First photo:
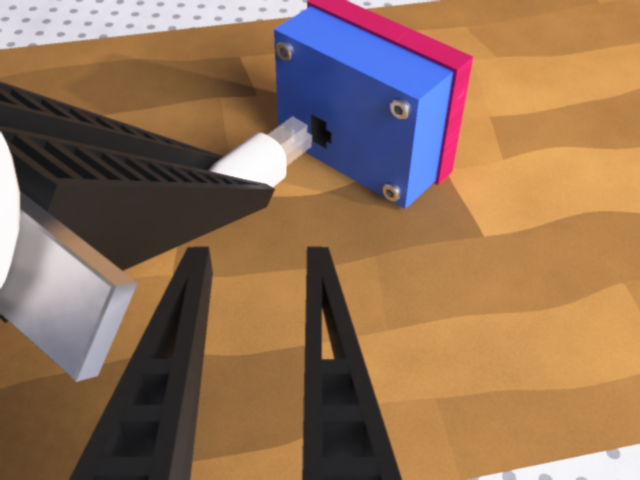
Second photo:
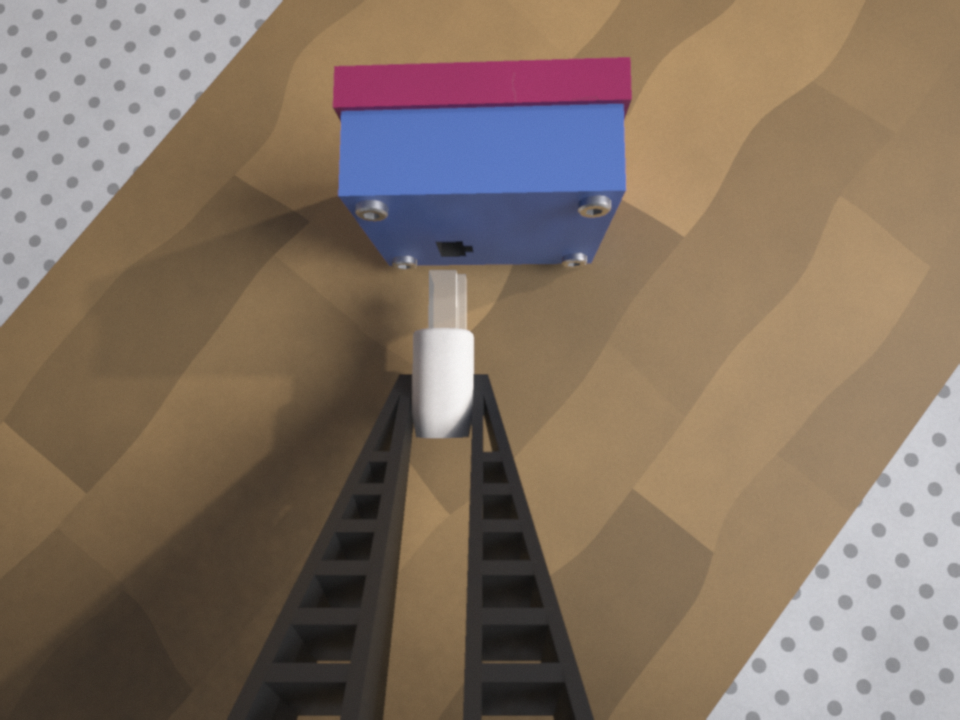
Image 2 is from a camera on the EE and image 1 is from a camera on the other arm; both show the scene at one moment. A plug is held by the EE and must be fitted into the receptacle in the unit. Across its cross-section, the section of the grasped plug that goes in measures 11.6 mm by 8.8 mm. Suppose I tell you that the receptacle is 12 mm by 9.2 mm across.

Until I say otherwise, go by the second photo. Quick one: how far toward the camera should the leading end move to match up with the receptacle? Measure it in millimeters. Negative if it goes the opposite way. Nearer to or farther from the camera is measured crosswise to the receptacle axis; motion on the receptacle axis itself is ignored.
-4
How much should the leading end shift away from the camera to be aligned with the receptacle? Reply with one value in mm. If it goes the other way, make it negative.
4
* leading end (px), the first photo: x=300, y=133
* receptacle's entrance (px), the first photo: x=318, y=131
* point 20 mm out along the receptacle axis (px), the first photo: x=280, y=160
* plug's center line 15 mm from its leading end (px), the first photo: x=270, y=155
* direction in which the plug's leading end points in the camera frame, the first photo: [0.64, -0.57, 0.52]
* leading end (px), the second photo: x=444, y=276
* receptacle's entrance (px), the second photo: x=451, y=249
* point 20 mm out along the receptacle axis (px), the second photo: x=450, y=323
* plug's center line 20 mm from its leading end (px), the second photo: x=443, y=354
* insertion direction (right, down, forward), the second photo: [0.00, -0.99, 0.12]
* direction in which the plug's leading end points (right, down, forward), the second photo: [0.00, -0.99, 0.12]
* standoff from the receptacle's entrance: 9 mm
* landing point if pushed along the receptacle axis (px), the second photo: x=444, y=244
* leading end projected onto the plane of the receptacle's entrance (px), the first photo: x=316, y=121
